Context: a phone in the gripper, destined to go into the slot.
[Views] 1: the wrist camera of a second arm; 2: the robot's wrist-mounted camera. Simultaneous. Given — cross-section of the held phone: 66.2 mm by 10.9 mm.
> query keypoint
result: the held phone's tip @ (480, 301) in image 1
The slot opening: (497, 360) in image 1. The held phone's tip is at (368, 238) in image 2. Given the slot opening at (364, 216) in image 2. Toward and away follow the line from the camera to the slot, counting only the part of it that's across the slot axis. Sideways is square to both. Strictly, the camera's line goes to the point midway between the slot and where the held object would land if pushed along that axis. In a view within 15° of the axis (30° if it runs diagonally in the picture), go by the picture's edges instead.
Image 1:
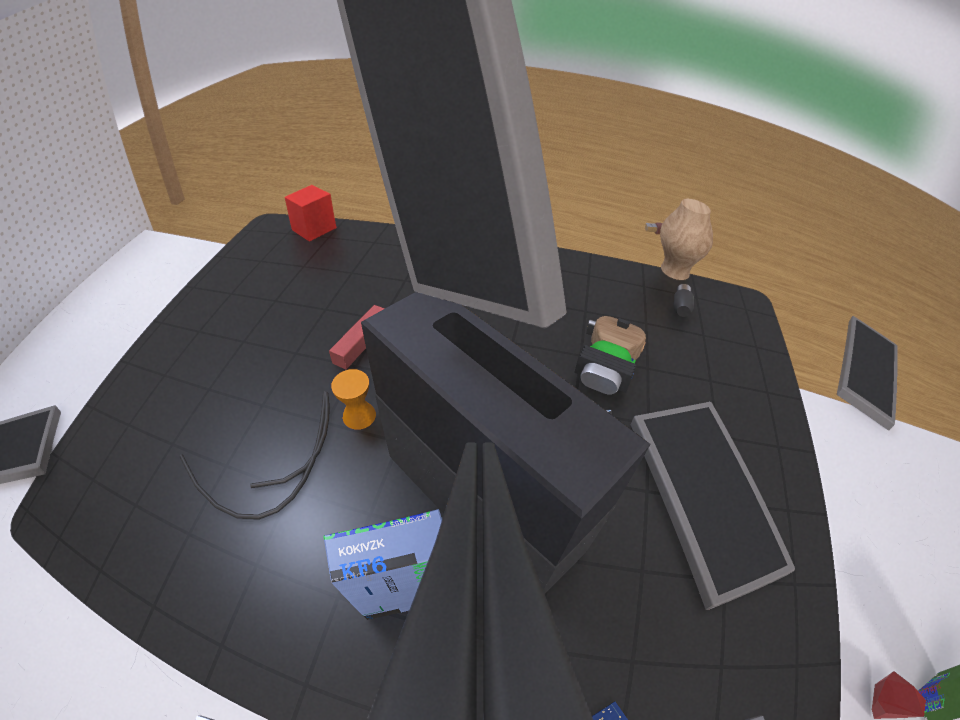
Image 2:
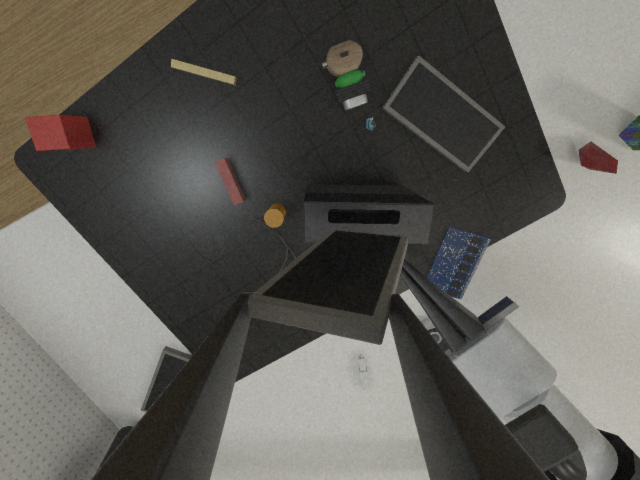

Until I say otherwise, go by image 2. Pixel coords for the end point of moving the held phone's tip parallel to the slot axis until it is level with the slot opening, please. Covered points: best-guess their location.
(362, 226)
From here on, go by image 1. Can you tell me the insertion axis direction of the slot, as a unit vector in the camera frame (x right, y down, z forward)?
[-0.03, 0.68, 0.73]
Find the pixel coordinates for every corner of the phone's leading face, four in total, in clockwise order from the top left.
(416, 292), (434, 282), (564, 315), (545, 328)
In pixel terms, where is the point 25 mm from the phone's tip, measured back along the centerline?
(464, 231)
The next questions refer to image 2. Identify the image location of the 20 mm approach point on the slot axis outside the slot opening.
(367, 222)
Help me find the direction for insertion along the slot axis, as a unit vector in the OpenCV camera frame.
[0.00, -0.32, 0.95]
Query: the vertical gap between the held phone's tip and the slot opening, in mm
35.3 mm
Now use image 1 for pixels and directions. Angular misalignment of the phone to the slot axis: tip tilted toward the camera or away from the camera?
Toward
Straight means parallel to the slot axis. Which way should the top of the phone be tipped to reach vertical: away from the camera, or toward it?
toward
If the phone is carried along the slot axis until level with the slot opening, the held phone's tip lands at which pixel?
(478, 371)
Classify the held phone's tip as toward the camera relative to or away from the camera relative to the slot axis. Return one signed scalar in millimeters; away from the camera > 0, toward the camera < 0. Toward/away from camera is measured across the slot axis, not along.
-6.6
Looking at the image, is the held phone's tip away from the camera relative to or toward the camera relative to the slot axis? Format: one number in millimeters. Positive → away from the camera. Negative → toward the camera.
-6.6
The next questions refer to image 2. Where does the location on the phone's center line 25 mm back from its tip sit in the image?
(361, 246)
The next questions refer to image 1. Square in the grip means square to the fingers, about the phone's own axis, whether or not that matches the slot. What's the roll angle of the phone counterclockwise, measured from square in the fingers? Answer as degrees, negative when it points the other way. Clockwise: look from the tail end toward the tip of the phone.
0
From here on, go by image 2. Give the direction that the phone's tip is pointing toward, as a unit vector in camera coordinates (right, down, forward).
[0.34, -0.28, 0.90]
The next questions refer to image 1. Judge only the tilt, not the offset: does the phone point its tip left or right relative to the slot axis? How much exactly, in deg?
Right, 14 degrees
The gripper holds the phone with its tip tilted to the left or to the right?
The tip is tilted to the right.
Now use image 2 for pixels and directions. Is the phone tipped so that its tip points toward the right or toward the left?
Its tip points toward the right.
